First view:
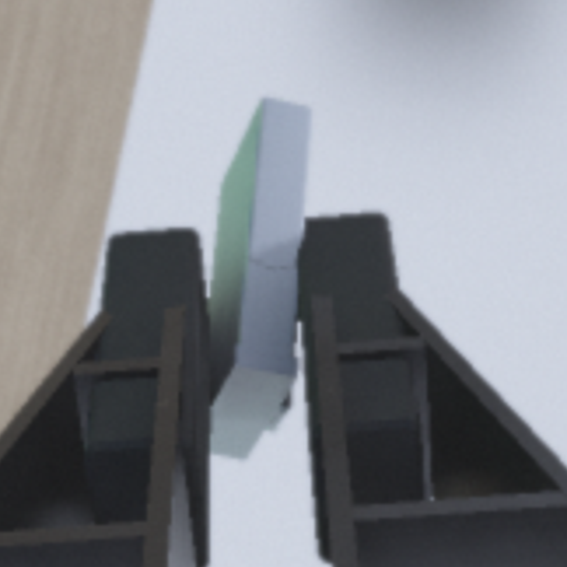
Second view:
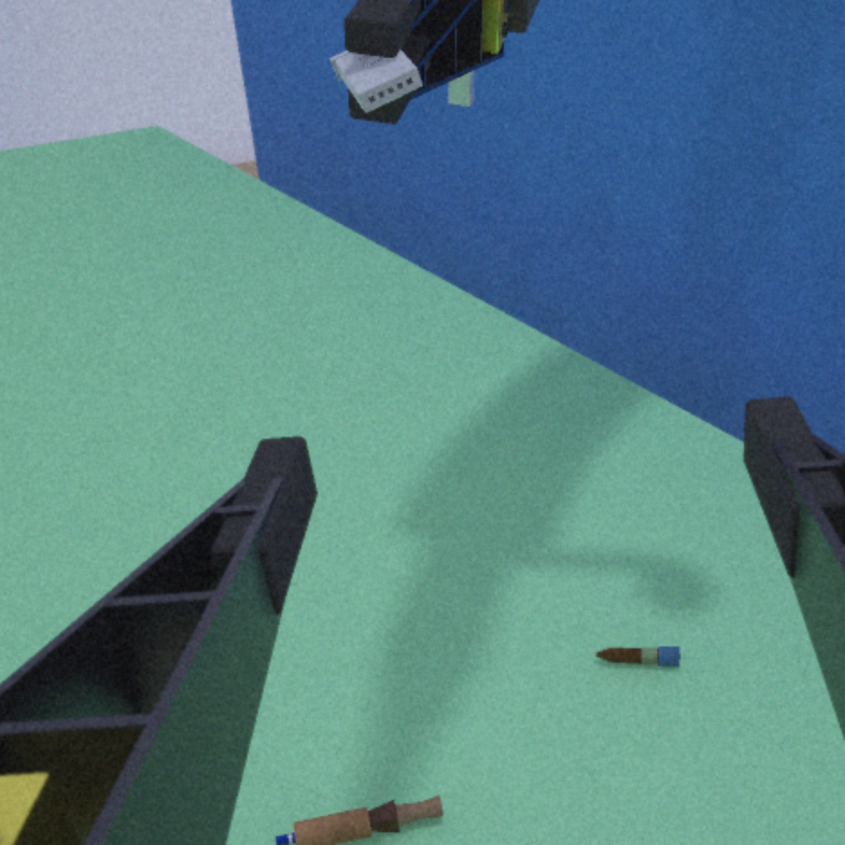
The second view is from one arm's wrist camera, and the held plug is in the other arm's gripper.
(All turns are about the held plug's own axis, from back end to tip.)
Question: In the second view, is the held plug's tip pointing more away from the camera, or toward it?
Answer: Toward

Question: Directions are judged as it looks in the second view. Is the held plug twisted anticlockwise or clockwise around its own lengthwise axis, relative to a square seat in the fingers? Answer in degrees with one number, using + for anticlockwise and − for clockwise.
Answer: 19
